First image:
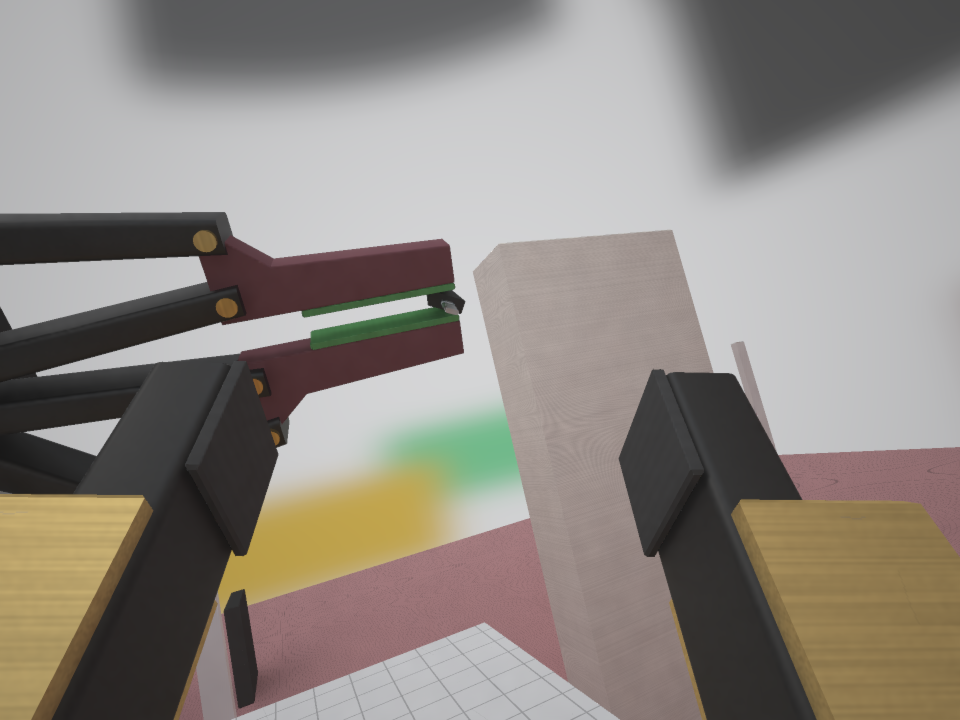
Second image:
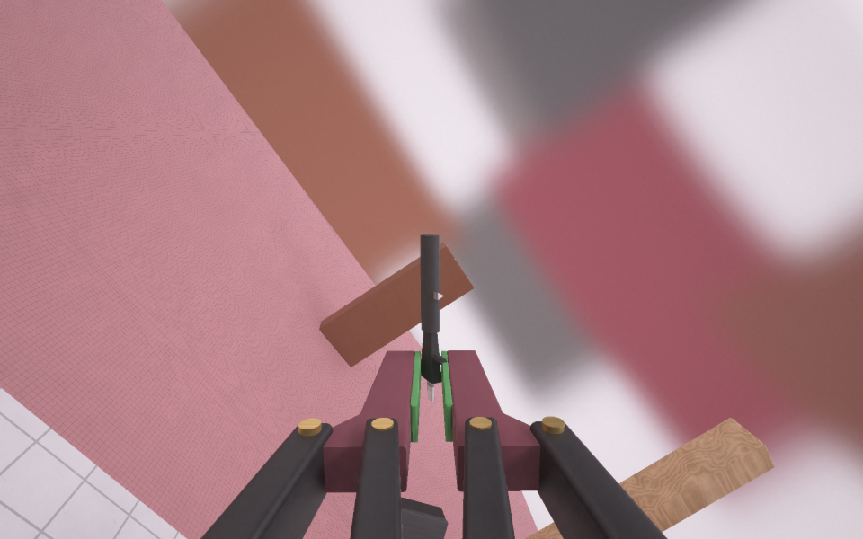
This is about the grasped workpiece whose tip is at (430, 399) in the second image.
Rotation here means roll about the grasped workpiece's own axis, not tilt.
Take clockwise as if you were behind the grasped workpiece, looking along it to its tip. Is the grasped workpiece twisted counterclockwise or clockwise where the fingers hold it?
Counterclockwise
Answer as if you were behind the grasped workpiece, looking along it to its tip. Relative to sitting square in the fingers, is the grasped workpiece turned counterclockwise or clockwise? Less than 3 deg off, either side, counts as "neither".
Counterclockwise
